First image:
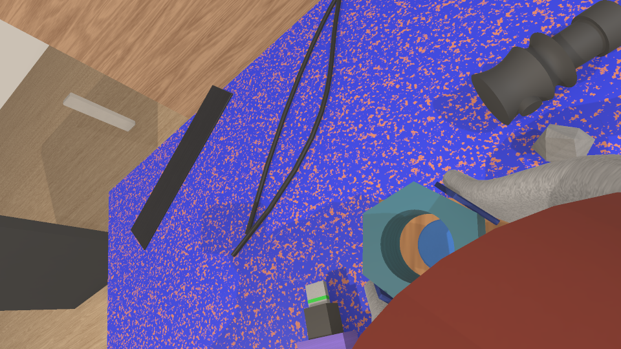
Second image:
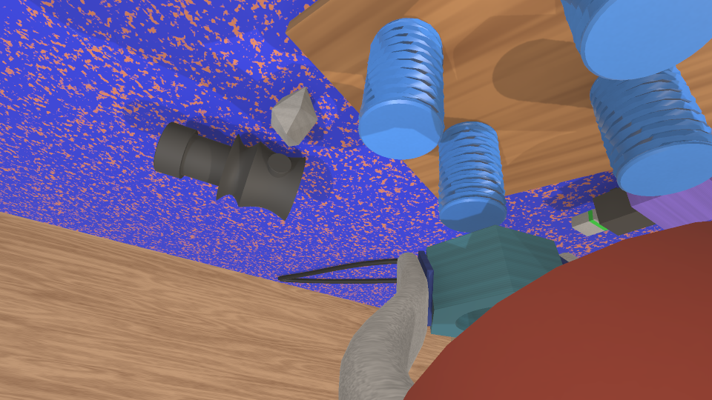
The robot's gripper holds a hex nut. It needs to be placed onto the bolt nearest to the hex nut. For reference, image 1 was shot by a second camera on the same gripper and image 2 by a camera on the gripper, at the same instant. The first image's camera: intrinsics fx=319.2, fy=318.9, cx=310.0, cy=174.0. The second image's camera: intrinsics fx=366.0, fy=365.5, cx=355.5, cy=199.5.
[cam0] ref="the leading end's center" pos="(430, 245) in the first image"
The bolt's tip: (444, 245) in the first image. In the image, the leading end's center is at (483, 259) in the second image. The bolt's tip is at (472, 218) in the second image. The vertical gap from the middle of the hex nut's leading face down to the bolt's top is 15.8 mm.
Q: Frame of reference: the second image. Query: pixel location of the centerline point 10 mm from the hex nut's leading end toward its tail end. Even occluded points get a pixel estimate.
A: (489, 288)
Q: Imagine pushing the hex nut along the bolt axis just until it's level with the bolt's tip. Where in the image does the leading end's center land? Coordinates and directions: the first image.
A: (439, 250)
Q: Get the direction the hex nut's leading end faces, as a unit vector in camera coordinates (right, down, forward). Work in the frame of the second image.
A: [0.01, -0.80, 0.60]
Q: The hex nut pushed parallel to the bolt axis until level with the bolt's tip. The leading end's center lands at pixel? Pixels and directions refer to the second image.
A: (480, 219)
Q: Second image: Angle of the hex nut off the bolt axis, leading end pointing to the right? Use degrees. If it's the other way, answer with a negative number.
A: -7.6
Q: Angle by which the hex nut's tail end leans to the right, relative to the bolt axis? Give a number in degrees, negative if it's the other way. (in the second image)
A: 7.6
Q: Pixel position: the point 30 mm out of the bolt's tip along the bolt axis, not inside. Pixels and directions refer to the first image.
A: (427, 234)
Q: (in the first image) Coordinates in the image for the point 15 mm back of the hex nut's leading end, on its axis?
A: (419, 245)
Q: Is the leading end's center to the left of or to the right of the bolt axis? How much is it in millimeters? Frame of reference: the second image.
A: 2.8 mm right
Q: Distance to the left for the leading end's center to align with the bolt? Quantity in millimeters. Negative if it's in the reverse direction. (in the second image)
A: 2.8
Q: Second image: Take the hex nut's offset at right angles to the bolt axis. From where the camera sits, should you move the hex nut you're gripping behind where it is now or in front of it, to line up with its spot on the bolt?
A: In front
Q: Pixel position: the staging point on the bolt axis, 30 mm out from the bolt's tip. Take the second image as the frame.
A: (476, 300)
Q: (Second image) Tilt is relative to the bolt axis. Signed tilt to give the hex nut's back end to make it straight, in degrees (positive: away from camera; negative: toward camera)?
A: +1.7°
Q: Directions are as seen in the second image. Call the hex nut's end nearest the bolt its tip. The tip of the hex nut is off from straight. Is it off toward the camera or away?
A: away
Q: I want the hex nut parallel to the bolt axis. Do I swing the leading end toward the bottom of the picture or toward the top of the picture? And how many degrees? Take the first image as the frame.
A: 7.6° down
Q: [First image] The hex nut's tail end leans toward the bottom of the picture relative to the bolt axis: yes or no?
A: Yes
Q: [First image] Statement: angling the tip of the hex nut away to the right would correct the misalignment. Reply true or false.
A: false
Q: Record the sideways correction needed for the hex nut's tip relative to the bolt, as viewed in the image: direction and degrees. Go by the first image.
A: Left, 2.0°
